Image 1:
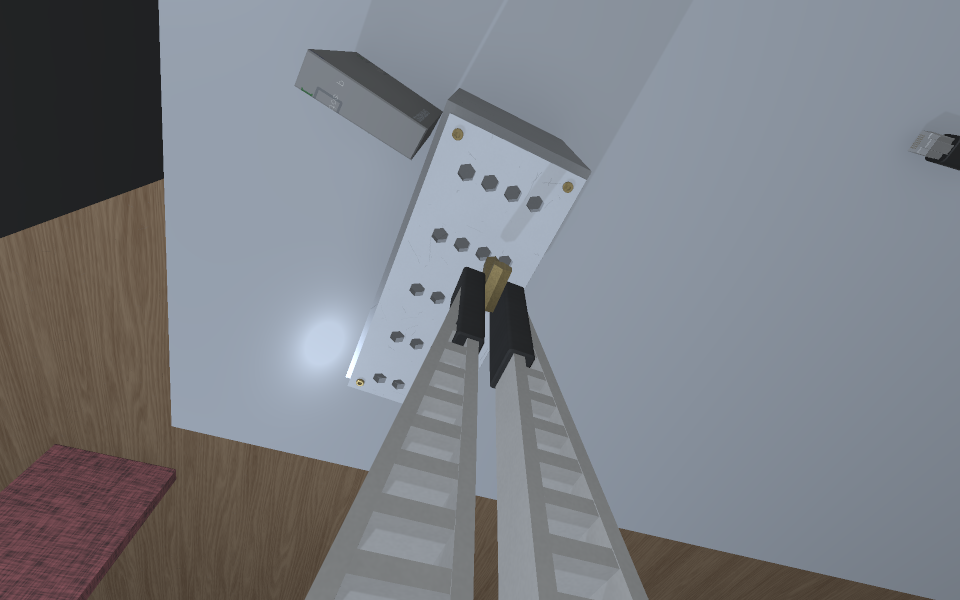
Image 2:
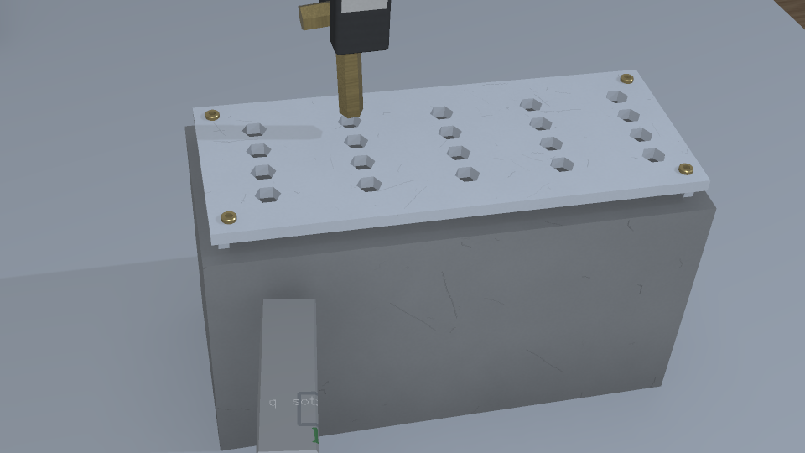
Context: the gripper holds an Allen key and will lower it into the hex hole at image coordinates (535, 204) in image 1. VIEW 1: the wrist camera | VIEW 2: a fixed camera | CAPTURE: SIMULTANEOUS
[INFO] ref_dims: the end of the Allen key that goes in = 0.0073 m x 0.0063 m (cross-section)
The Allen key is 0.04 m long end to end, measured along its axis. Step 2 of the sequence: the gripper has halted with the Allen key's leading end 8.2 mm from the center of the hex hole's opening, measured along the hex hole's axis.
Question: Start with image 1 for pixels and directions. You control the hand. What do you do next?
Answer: Tilt the Allen key's tail end 6° away from the camera, pivoting on its leading end. Turn it 2° clockwise, as seen from its tail end. Shift the Allen key 21.2 mm right and 19.5 mm toward the camera. Then guide it straight in.

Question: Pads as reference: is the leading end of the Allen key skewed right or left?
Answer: right

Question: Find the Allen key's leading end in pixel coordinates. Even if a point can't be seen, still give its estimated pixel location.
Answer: (492, 263)

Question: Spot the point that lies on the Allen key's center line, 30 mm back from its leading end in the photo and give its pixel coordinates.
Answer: (489, 291)

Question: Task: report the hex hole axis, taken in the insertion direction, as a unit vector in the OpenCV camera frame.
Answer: [0.00, -0.51, 0.86]

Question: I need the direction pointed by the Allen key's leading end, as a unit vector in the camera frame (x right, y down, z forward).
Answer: [0.05, -0.42, 0.91]

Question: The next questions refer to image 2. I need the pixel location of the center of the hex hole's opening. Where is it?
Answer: (254, 129)

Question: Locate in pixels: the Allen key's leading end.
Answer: (351, 111)

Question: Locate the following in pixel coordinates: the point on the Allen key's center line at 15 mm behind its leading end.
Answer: (349, 71)

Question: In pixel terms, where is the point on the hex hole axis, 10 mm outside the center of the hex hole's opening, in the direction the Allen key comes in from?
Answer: (253, 102)

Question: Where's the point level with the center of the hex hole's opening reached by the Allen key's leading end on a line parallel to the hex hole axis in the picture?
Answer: (350, 134)

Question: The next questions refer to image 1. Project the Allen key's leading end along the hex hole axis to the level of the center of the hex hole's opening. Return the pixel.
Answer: (492, 255)

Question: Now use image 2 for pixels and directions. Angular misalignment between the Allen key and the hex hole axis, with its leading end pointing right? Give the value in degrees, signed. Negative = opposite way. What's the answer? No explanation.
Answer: +3

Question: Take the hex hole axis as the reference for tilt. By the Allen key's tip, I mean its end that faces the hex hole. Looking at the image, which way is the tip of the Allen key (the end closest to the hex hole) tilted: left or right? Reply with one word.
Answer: right
